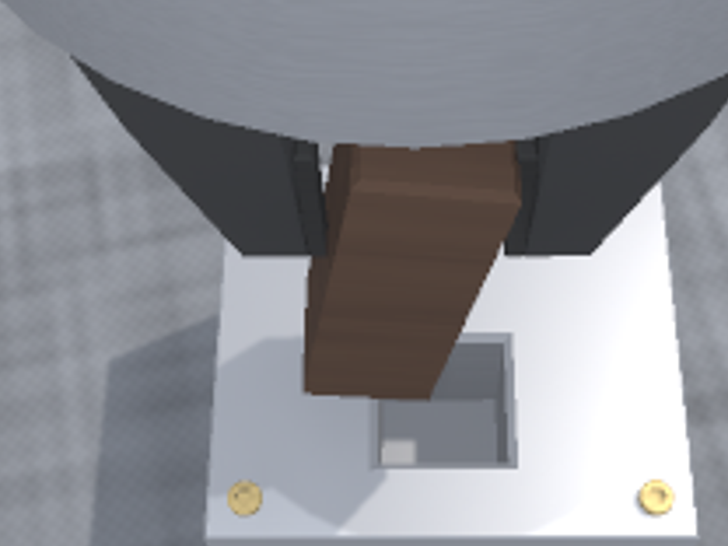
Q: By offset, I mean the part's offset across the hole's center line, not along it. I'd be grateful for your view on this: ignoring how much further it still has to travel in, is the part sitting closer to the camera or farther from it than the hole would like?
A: farther
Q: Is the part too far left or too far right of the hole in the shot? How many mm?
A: Left, 10.6 mm
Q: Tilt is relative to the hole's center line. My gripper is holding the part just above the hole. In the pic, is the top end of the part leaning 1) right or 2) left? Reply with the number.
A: 1
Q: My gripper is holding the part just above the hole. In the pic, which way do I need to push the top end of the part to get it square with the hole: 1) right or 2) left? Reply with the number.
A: 2
